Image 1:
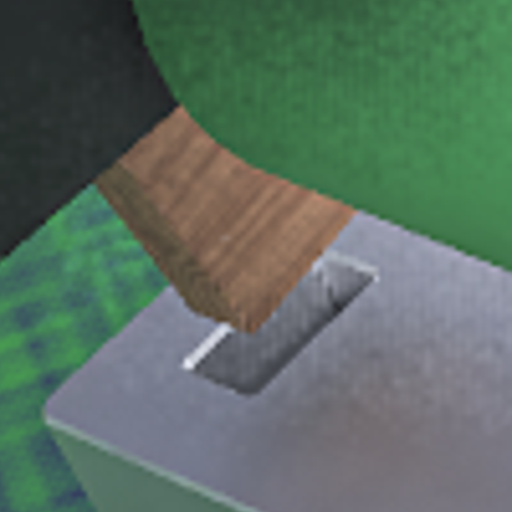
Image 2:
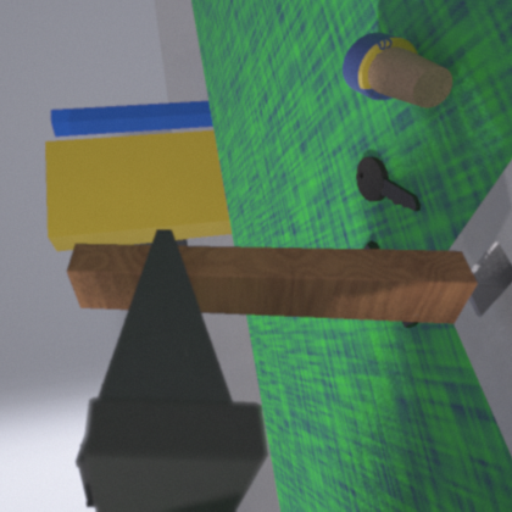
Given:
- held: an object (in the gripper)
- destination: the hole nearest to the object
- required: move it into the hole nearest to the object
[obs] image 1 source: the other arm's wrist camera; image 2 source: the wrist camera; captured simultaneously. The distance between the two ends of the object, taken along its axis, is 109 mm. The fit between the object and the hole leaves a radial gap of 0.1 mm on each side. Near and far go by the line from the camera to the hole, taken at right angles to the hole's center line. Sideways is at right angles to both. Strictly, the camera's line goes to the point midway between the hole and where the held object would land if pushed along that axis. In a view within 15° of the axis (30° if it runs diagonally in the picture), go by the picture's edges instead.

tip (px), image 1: (279, 254)
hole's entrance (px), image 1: (280, 318)
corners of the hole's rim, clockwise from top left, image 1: (185, 366), (309, 247), (375, 272), (251, 393)
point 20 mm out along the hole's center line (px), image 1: (213, 184)
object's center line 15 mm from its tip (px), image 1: (212, 161)
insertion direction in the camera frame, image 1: [0.24, 0.76, 0.61]
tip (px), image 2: (457, 287)
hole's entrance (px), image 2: (487, 279)
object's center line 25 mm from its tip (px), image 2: (362, 284)
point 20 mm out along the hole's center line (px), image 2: (415, 273)
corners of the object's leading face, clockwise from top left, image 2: (461, 249), (477, 283), (454, 324), (440, 291)
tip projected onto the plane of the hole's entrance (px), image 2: (496, 291)
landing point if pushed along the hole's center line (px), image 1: (313, 323)
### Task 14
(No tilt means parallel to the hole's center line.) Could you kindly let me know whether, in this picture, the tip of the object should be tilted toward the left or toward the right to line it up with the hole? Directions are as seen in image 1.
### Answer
The tip should be tilted toward the left.
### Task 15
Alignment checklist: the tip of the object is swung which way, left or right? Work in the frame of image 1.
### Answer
right
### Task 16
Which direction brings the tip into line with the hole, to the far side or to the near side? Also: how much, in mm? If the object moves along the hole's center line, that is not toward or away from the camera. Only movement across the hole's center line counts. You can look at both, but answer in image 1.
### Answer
3 mm to the far side
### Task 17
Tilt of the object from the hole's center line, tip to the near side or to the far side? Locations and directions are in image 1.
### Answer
far side
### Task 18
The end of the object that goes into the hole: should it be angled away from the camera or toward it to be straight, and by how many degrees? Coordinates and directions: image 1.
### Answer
Toward the camera, 2.4°
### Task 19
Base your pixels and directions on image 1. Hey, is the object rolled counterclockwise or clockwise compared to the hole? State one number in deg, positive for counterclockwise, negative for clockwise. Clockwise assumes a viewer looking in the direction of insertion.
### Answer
0.0
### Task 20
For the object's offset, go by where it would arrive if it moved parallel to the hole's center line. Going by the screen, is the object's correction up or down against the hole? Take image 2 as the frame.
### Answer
The correction is up on the screen.
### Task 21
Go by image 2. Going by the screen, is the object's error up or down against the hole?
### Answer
The error is down on the screen.
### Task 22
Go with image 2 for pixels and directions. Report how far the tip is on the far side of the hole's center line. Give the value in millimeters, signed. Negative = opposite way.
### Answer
-3
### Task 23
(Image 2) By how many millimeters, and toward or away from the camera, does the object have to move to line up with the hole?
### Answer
3 mm away from the camera.
